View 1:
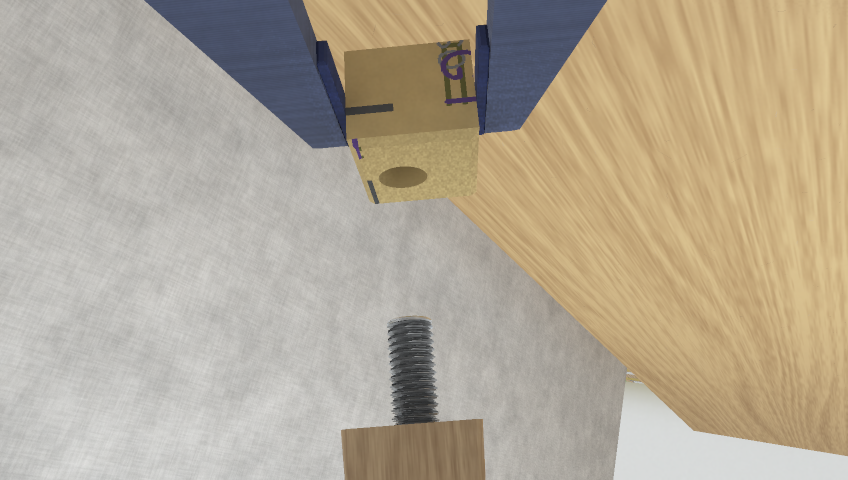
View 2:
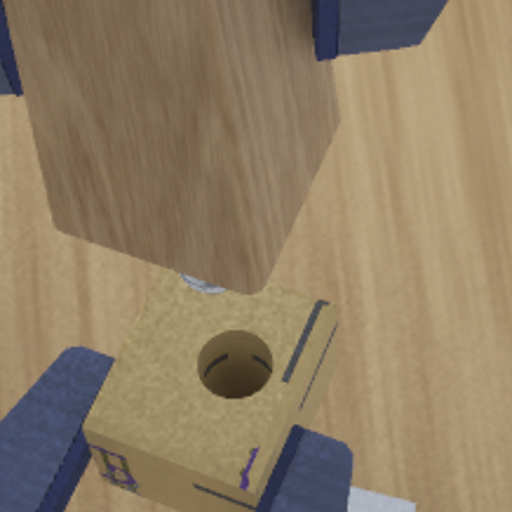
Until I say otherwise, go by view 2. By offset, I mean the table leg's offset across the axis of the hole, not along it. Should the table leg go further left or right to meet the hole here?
right
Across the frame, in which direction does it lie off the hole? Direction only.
left
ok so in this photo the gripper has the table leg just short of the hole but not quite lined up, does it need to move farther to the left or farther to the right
farther to the right
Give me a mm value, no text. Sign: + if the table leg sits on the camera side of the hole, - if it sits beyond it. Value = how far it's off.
1.7
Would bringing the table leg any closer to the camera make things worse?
Yes
